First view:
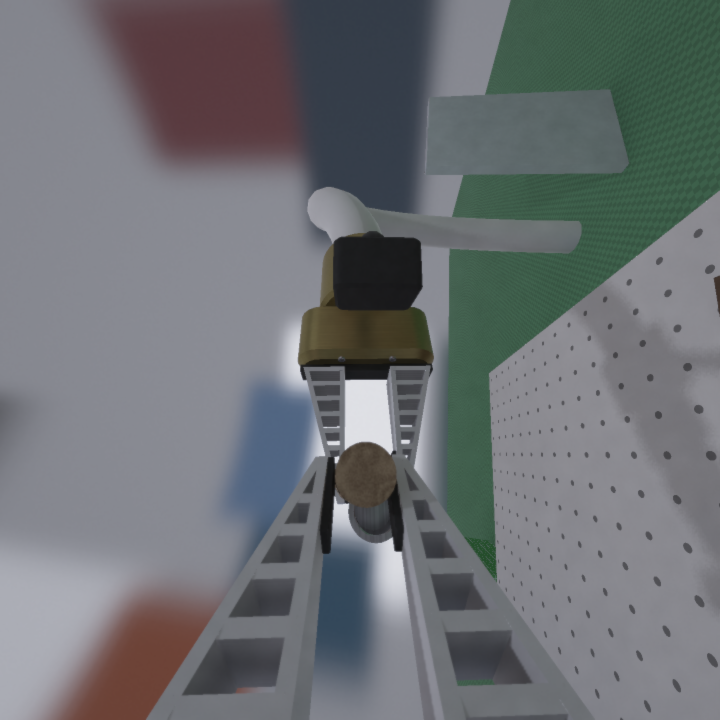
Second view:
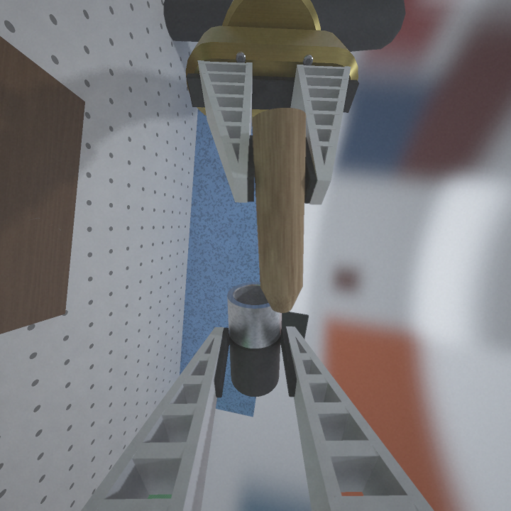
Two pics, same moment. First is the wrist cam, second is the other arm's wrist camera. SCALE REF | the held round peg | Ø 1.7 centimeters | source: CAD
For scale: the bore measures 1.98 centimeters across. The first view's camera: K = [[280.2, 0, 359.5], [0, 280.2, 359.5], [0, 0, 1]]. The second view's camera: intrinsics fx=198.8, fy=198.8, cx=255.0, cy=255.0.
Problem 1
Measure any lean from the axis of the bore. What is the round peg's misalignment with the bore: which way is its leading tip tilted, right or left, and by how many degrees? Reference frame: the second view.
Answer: Right, 3 degrees
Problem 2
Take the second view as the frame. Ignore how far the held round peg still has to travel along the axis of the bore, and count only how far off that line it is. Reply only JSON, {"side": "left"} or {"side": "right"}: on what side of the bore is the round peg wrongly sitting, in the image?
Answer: {"side": "right"}
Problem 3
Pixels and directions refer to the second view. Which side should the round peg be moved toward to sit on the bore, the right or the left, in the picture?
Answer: left
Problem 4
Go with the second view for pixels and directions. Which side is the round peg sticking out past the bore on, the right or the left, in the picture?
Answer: right
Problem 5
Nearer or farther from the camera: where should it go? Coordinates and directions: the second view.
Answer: farther
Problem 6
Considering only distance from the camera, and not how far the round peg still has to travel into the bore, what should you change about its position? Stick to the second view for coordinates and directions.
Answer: Move it farther from the camera
